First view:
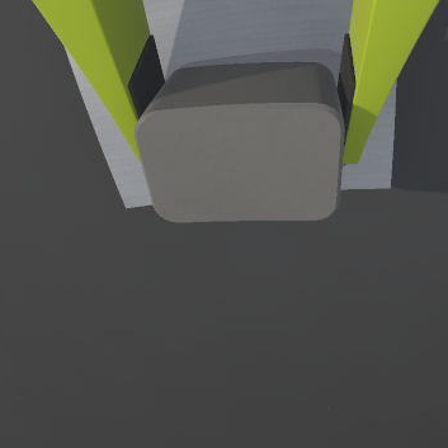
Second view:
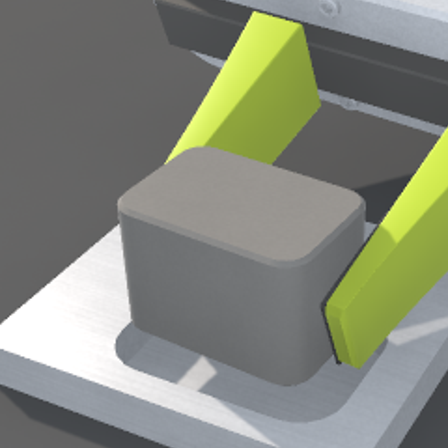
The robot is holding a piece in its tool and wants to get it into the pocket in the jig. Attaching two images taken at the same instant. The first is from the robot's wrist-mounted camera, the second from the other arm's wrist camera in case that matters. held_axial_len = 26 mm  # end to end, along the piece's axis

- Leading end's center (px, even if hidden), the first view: (251, 113)
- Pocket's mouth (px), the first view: (263, 118)
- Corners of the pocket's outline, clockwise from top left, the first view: (157, 68), (358, 47), (358, 170), (188, 182)
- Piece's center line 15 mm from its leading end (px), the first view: (245, 141)
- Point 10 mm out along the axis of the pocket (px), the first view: (260, 136)
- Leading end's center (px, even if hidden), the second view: (246, 320)
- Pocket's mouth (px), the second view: (252, 339)
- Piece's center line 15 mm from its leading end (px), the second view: (243, 253)
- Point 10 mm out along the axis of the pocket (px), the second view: (250, 296)
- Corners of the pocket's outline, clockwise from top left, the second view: (95, 356), (193, 261), (403, 324), (322, 435)
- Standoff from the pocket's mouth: 2 mm
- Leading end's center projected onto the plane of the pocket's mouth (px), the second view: (246, 328)
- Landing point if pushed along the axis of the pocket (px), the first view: (252, 110)
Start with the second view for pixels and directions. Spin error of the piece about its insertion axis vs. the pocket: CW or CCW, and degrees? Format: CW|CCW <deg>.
CW 4
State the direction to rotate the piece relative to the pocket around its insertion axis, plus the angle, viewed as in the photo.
counterclockwise, 4°
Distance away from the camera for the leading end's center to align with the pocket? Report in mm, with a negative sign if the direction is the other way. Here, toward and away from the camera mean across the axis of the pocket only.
-3
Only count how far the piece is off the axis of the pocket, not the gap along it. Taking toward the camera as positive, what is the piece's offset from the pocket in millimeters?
-3 mm
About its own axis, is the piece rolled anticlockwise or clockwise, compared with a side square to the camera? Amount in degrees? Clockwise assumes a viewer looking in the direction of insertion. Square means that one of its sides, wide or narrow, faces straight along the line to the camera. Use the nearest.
35° clockwise
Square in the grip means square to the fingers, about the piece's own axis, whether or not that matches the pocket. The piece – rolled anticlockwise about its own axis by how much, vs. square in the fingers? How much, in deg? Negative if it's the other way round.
3
